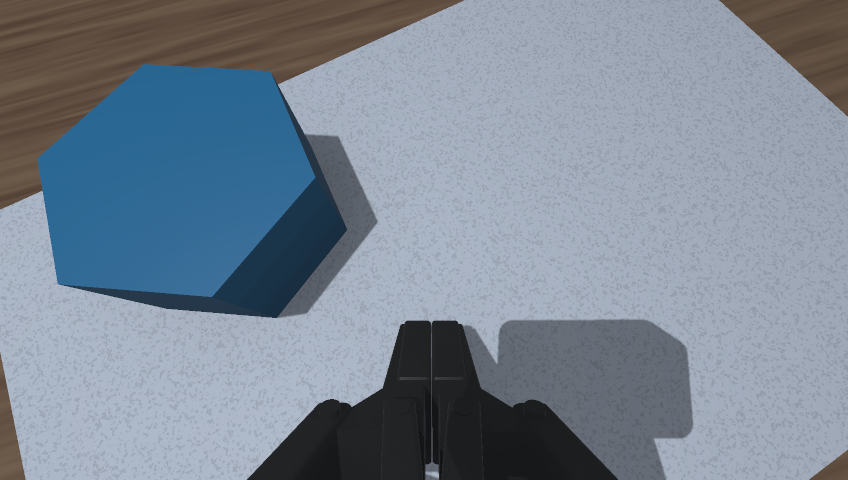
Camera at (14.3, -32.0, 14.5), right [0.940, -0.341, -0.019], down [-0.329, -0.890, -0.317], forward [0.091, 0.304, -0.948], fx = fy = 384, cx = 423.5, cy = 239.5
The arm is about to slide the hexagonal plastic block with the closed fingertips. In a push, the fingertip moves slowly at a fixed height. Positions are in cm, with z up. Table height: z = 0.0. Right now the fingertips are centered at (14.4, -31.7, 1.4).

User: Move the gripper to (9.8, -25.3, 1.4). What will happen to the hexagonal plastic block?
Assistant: It slides along with almost no turn.

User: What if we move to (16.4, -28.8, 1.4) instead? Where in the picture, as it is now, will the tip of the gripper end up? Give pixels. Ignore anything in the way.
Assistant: (454, 257)

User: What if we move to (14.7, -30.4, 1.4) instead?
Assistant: (425, 317)
